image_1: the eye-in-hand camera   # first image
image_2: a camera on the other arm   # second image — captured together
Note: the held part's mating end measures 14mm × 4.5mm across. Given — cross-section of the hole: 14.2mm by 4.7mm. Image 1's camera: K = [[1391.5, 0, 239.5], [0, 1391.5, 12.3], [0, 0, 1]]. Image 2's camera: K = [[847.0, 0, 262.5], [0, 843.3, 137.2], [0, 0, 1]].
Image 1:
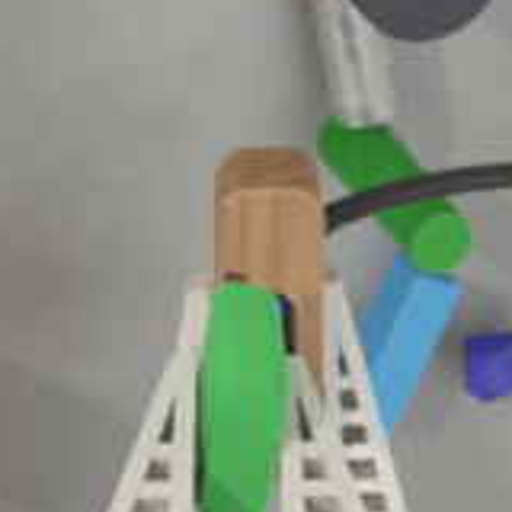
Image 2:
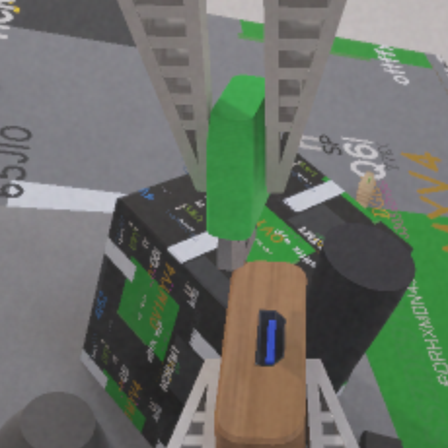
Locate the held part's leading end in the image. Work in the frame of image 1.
(231, 319)
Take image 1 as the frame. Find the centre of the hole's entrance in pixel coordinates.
(277, 338)
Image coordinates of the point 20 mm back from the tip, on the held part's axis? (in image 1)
(237, 399)
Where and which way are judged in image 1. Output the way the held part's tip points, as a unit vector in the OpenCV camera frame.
[-0.04, -0.26, 0.96]
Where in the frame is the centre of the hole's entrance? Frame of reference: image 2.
(271, 337)
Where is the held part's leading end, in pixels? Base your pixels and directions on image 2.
(238, 249)
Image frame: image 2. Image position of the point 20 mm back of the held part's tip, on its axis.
(240, 161)
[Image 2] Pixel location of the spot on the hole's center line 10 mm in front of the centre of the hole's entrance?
(271, 297)
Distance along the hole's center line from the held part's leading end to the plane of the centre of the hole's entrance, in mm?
12.7 mm
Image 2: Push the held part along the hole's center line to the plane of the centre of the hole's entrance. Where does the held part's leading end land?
(240, 299)
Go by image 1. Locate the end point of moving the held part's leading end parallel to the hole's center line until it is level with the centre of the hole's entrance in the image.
(231, 275)
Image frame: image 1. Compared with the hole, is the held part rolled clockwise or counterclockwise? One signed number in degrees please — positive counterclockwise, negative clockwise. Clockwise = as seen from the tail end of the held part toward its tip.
-11
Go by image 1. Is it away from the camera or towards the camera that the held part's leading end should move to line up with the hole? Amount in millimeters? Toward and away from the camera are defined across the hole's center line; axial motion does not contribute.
10.4 mm away
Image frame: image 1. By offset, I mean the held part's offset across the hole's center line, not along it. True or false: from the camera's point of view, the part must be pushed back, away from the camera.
True
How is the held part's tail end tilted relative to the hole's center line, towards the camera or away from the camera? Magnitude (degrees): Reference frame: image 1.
1° towards
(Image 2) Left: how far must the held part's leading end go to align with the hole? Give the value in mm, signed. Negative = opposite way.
-5.9
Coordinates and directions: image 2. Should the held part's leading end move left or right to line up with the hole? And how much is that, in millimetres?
5.9 mm right
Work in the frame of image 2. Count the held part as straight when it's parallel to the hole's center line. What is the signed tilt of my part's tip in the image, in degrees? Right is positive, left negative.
-2°
